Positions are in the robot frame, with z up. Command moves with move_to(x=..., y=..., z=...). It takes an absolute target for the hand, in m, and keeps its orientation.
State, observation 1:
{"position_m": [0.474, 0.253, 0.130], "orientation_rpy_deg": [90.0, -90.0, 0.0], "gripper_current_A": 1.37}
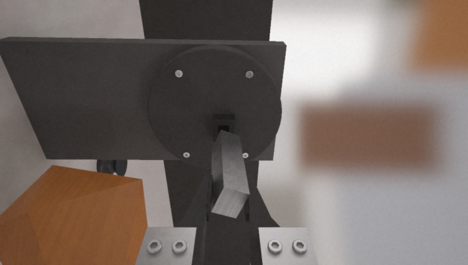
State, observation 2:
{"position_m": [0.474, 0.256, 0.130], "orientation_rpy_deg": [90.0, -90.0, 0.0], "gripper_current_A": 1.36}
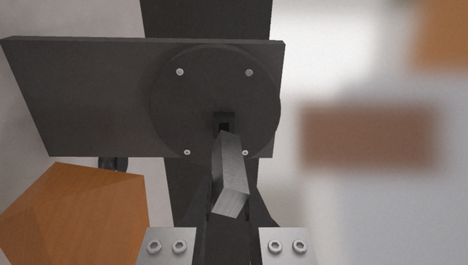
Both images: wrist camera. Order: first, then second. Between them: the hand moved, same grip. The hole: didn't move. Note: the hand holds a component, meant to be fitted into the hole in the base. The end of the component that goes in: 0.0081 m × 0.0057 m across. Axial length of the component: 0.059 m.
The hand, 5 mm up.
move_to(x=0.474, y=0.256, z=0.135)
